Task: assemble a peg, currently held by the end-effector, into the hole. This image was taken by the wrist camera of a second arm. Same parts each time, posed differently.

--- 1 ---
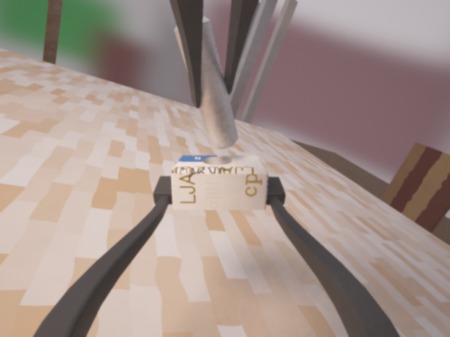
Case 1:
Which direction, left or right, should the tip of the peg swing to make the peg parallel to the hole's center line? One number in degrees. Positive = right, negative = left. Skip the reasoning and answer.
-15
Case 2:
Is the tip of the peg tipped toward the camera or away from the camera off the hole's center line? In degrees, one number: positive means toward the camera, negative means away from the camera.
-15
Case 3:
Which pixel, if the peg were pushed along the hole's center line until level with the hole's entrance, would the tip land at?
[225, 159]
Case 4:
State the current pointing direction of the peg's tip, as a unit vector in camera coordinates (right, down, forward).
[0.24, 0.81, 0.53]
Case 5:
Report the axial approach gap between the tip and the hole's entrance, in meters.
0.0083 m

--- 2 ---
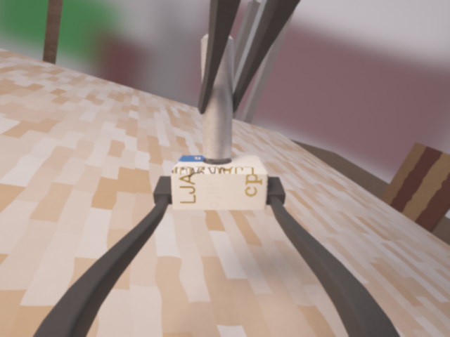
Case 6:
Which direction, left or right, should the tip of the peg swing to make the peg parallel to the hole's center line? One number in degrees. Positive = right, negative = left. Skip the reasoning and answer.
0
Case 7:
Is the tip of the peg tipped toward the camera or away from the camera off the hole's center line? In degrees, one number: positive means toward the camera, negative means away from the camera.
0
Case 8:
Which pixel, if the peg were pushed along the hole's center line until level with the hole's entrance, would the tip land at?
[217, 160]
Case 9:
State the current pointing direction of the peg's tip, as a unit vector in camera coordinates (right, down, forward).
[-0.01, 0.95, 0.31]
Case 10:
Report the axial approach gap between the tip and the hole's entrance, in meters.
0.0010 m

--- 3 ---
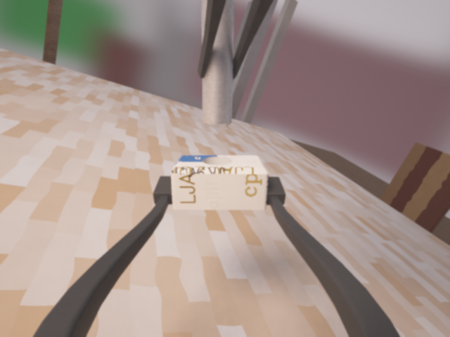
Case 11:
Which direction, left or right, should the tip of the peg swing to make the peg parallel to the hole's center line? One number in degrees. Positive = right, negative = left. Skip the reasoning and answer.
0
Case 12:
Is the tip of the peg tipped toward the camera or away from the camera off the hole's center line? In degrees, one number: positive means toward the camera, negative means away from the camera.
0
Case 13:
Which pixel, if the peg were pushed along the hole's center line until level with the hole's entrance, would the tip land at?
[217, 158]
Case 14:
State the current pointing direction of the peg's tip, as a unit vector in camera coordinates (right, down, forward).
[-0.01, 0.95, 0.31]
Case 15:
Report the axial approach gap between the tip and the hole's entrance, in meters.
0.0168 m

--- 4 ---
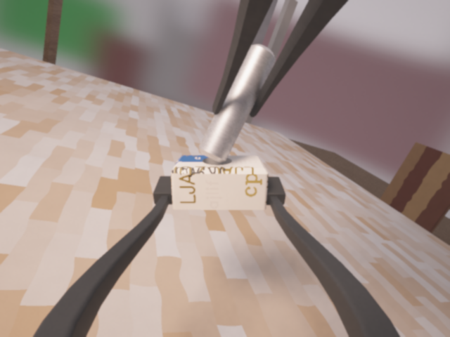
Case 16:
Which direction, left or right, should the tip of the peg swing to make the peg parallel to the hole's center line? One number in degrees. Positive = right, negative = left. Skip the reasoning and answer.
+26
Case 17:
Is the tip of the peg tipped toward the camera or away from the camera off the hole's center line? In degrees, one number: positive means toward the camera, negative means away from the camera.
+15
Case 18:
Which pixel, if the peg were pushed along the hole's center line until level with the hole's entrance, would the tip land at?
[210, 164]
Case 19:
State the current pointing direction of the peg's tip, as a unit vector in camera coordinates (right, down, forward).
[-0.45, 0.89, 0.03]
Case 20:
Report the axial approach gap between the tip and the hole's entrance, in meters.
0.0033 m

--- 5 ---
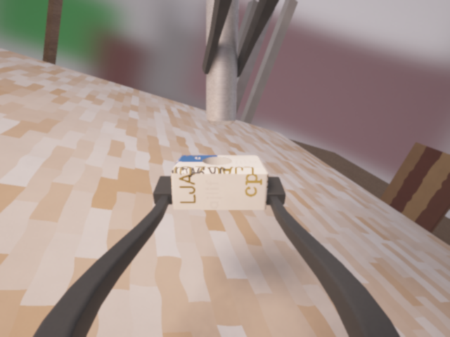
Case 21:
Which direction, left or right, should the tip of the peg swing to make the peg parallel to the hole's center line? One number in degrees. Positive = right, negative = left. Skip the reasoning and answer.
0
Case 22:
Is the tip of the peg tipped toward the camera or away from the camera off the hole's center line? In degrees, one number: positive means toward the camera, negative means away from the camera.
+4
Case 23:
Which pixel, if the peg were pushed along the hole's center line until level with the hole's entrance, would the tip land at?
[220, 159]
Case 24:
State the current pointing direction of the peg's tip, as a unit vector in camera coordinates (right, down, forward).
[-0.02, 0.97, 0.25]
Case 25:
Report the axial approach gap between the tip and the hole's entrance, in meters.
0.0181 m

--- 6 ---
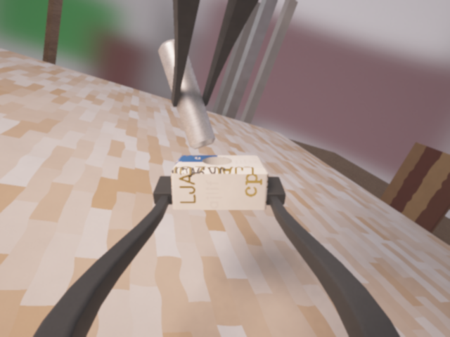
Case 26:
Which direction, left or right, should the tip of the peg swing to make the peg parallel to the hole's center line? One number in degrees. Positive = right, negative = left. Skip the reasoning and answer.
-18
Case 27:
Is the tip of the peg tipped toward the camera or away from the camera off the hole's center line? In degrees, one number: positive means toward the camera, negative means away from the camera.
+17
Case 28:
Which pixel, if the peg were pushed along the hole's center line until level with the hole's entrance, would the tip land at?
[203, 155]
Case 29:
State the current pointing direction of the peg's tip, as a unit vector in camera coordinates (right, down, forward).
[0.31, 0.95, 0.03]
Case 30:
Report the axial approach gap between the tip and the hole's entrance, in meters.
0.0052 m

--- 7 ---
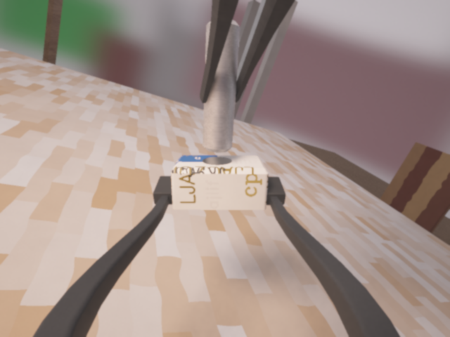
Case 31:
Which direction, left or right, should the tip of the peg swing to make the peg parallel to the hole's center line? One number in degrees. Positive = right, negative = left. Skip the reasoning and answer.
+3
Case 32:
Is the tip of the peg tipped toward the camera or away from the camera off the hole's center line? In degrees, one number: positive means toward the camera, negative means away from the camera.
0
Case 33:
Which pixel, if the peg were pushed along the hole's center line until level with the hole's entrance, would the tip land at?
[217, 161]
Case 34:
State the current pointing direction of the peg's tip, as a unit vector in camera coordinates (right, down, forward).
[-0.06, 0.95, 0.30]
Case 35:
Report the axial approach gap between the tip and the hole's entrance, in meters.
0.0061 m

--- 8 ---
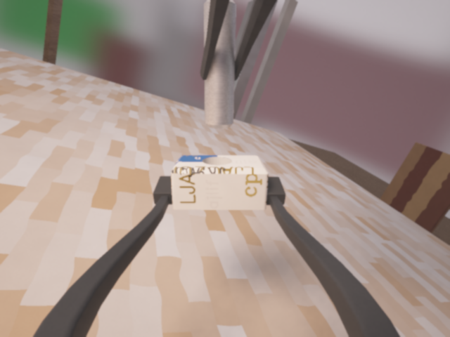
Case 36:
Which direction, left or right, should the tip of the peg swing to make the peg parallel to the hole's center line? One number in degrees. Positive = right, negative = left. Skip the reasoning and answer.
0
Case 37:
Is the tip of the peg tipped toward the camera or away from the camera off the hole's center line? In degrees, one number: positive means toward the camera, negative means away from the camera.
0
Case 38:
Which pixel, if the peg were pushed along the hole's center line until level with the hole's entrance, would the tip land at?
[218, 157]
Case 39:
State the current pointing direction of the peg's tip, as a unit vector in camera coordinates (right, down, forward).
[-0.02, 0.95, 0.30]
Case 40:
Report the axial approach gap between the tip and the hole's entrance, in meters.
0.0161 m
